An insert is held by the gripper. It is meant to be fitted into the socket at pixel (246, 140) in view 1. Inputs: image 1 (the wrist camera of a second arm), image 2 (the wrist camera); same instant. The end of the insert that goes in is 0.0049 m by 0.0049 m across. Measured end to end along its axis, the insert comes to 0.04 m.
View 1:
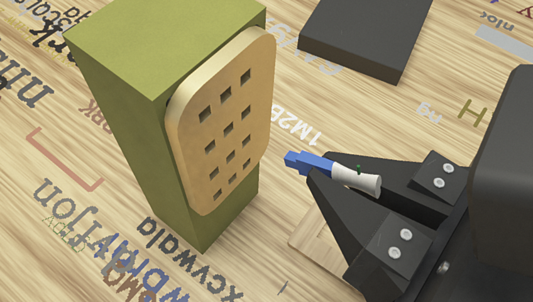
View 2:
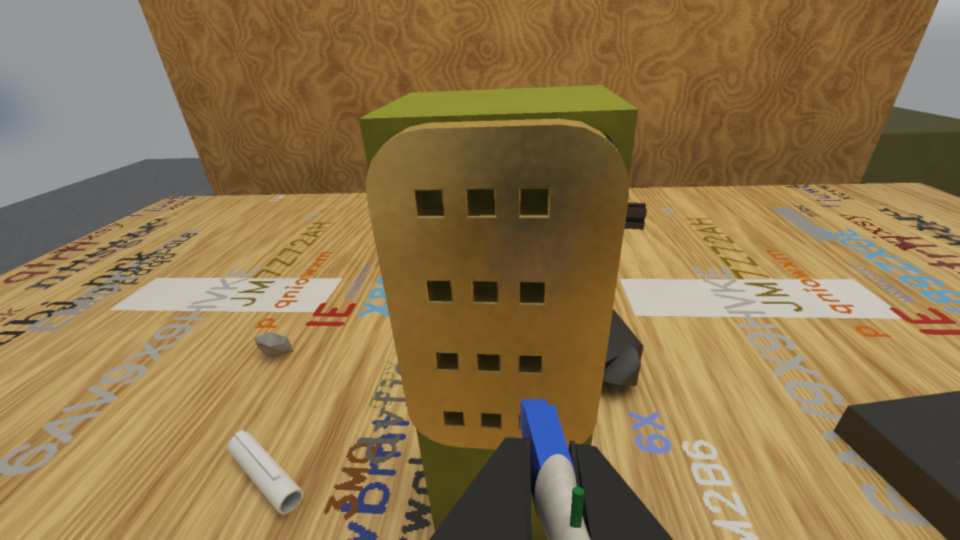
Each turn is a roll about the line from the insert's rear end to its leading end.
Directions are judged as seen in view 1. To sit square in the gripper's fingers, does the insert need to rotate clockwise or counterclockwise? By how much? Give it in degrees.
clockwise, 1°
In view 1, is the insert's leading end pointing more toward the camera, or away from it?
away
